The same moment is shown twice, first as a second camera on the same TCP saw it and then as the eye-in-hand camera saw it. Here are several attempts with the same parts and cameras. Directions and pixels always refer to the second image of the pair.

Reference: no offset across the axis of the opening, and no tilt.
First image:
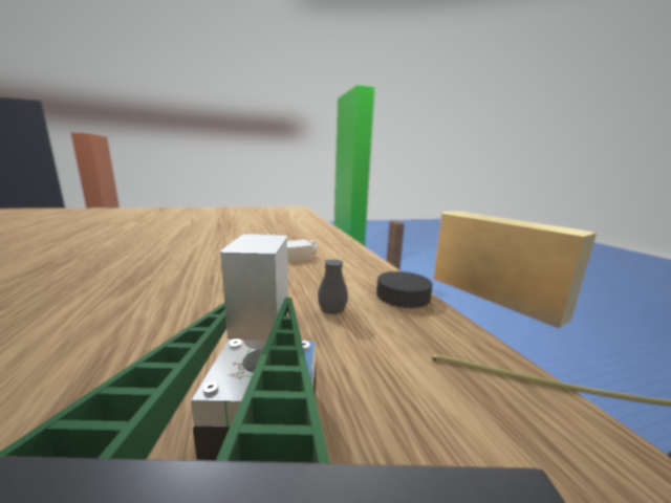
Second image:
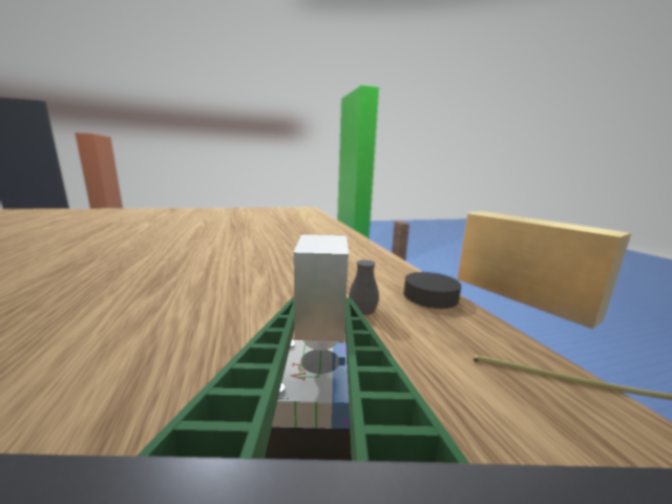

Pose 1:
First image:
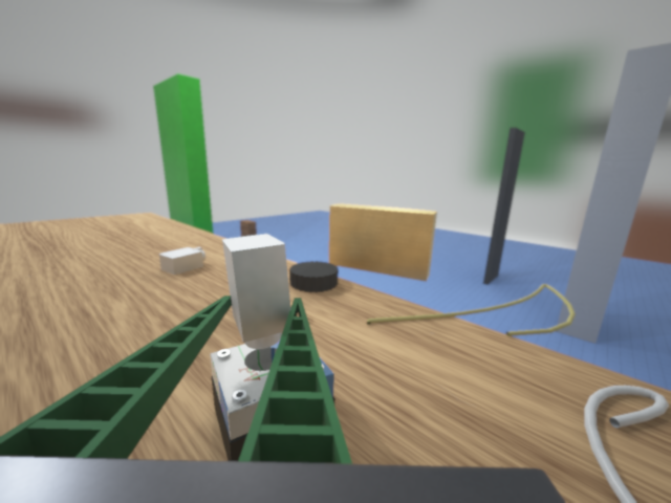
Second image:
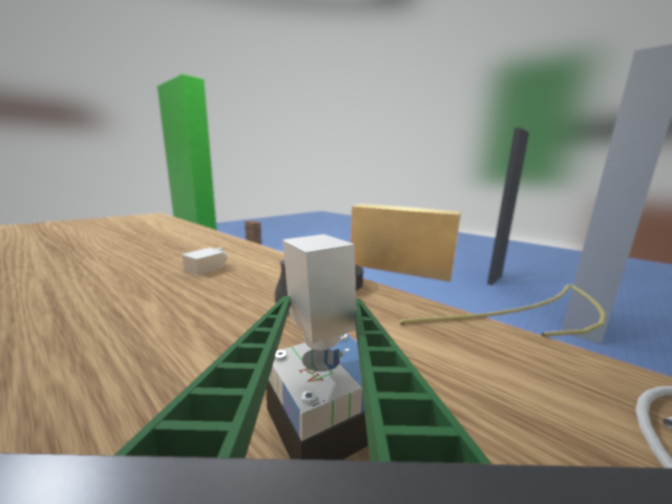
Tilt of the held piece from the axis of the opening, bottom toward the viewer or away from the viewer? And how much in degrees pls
2° toward
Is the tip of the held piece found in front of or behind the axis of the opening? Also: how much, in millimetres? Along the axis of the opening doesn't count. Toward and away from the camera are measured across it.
3 mm in front
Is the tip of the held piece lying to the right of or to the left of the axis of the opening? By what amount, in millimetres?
0 mm
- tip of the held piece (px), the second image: (322, 340)
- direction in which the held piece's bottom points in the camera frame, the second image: [0.05, 0.97, 0.23]
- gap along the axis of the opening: 12 mm

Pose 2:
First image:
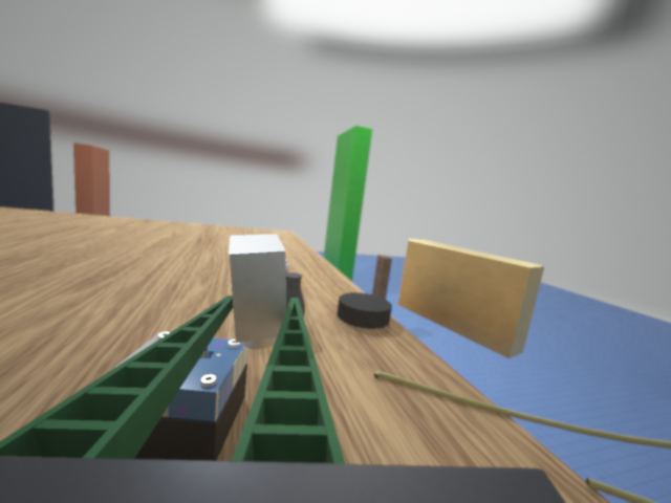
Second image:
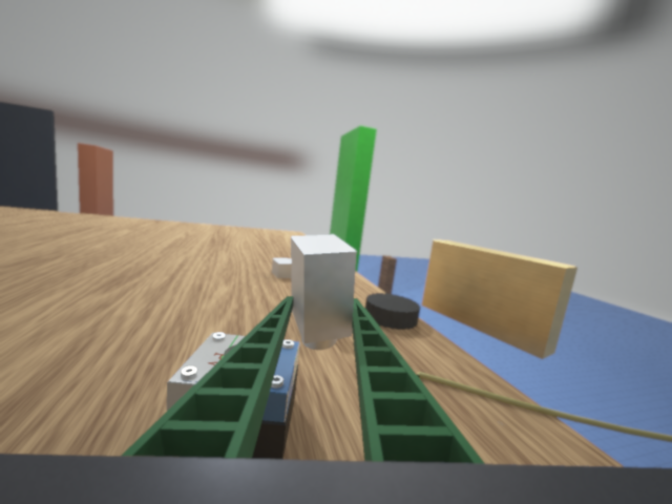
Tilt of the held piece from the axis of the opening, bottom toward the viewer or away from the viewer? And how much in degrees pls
6° away
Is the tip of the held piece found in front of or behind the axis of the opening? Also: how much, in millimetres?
5 mm in front
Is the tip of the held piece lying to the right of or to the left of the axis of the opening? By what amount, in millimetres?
33 mm right
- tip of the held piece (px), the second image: (319, 340)
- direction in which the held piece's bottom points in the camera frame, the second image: [-0.03, 0.96, 0.28]
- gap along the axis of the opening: 11 mm

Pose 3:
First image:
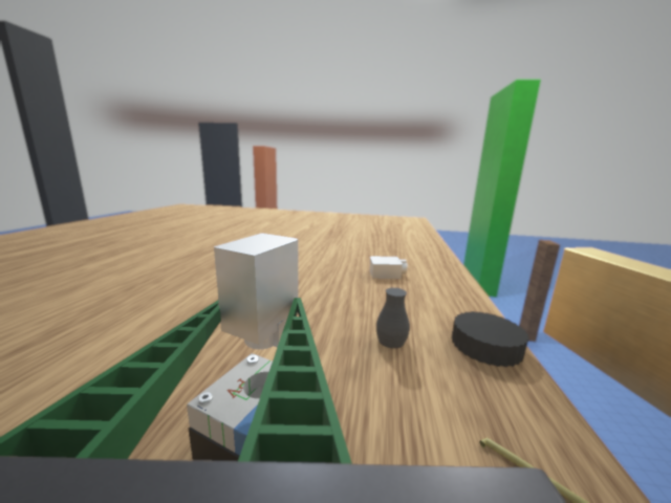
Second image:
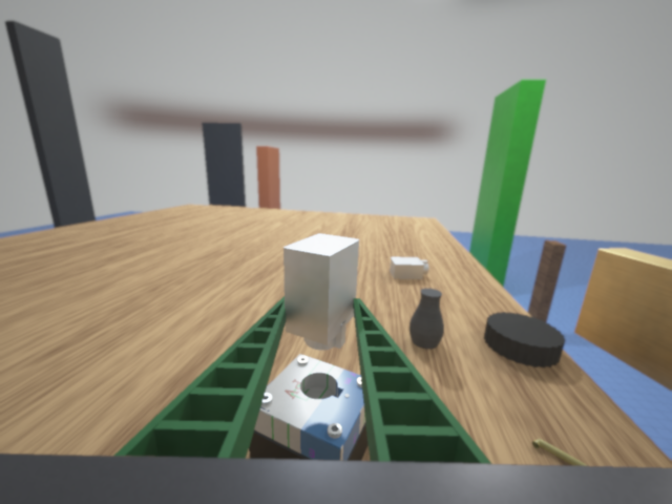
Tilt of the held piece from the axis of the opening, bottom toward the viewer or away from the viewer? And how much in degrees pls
0°
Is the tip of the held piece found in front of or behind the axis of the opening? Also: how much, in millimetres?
1 mm in front
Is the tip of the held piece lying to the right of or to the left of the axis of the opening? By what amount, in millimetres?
1 mm right
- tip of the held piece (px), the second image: (321, 340)
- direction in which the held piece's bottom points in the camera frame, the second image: [-0.03, 0.96, 0.28]
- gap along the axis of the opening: 25 mm

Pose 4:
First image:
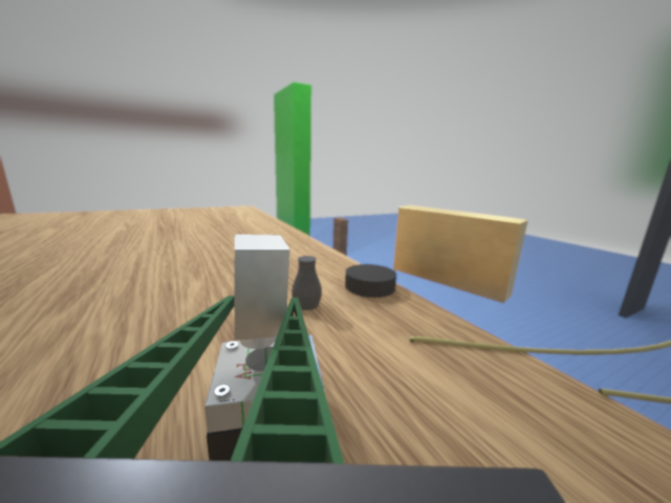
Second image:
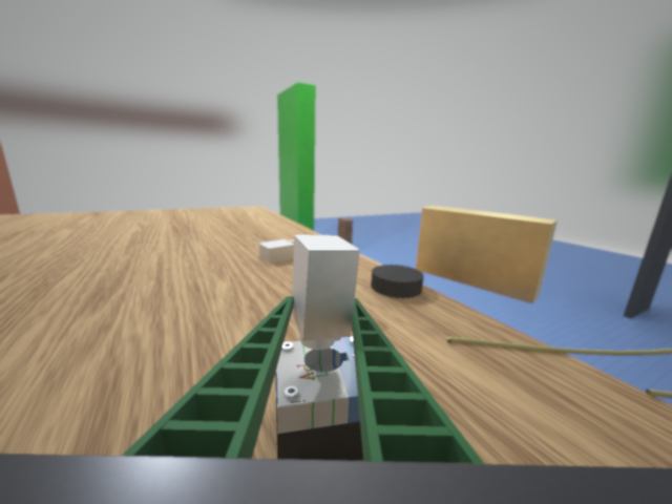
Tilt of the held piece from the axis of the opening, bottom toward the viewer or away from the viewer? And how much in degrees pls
3° toward
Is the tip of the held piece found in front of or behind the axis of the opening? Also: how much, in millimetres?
1 mm in front
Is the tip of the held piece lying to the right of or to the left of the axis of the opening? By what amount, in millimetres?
3 mm left
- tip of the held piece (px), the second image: (317, 340)
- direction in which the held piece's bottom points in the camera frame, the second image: [-0.08, 0.97, 0.23]
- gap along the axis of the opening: 10 mm
